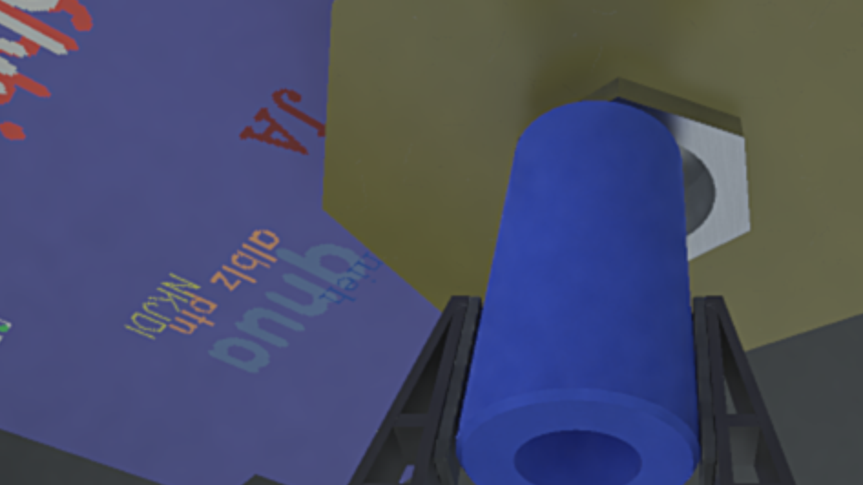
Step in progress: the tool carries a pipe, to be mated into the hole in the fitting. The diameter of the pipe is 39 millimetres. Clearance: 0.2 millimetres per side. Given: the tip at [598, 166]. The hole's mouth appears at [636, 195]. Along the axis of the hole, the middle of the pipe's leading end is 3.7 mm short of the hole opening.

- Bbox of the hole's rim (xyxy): [556, 135, 715, 249]
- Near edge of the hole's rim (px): [639, 135]
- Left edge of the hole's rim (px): [556, 193]
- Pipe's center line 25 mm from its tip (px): [592, 251]
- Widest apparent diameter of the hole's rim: 159 px
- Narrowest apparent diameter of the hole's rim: 113 px
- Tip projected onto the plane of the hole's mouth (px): [599, 155]
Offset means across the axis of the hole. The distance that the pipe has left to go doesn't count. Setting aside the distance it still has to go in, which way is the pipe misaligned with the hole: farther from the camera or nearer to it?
Nearer
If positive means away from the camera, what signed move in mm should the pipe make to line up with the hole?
+13.1 mm
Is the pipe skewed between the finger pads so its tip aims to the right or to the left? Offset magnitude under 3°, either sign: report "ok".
ok
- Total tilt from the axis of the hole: 0°
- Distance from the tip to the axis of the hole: 16.1 mm
